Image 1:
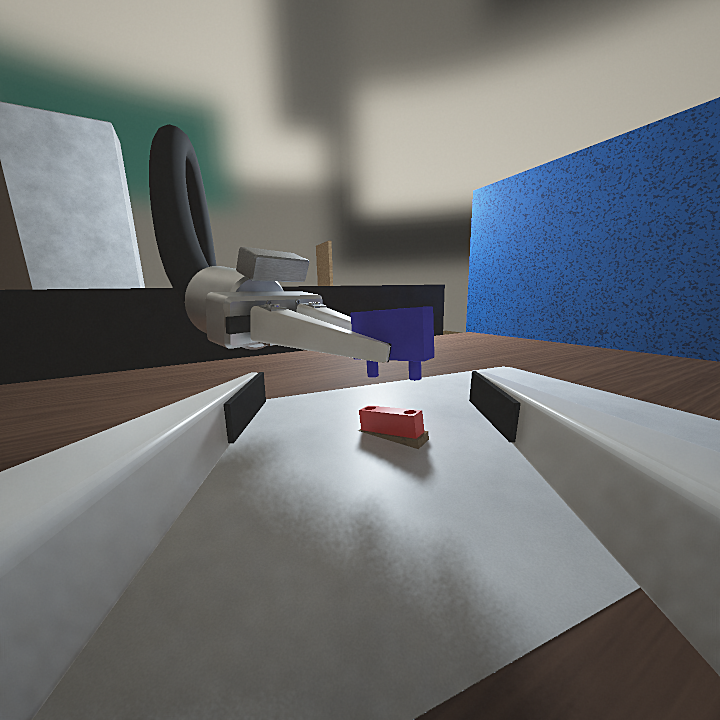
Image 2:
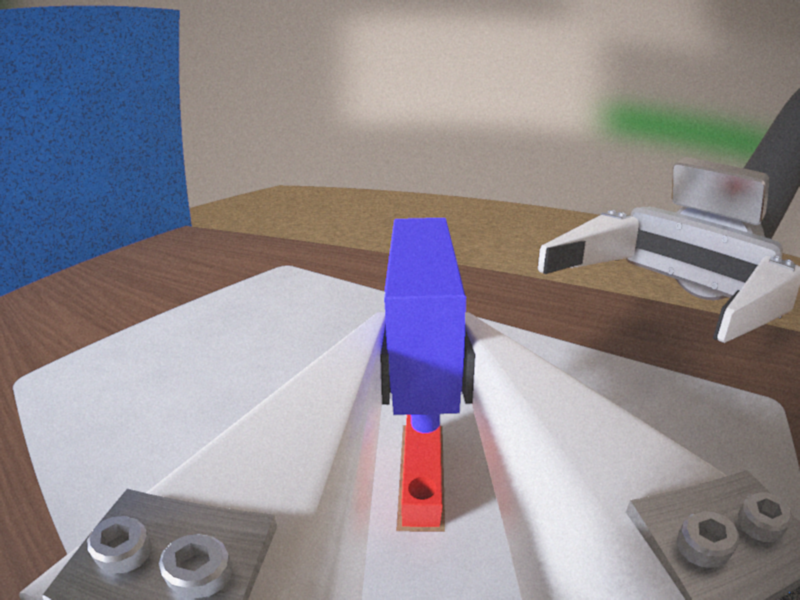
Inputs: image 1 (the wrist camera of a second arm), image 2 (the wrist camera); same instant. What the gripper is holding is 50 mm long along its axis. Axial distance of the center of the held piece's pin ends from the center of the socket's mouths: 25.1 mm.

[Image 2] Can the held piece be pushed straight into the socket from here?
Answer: No. Tilt the held piece's tail end 2.0° right and 2.7° toward the camera, pivoting on its leading end. Move the held piece 6.8 mm toward the camera. Then slide it straight in.

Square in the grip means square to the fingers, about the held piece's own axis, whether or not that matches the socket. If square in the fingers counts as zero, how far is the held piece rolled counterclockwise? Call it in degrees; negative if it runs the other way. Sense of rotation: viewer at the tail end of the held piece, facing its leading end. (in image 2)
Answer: -0.7
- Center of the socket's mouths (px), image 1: (389, 410)
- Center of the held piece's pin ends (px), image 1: (393, 378)
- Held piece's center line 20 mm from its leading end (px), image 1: (391, 350)
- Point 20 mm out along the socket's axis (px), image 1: (386, 384)
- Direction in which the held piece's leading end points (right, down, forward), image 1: [0.07, 0.99, 0.14]
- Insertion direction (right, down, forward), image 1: [0.12, 0.98, 0.14]
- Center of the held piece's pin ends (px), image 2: (424, 386)
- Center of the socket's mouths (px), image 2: (422, 448)
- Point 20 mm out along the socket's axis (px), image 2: (424, 411)
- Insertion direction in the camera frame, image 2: [0.00, 0.86, 0.51]
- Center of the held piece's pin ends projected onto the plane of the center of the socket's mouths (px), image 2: (423, 434)
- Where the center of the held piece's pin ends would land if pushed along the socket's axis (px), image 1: (396, 410)

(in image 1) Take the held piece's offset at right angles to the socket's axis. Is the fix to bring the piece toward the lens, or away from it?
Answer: Away from the lens, 3.7 mm.

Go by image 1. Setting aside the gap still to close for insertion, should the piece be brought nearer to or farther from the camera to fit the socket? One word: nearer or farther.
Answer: farther
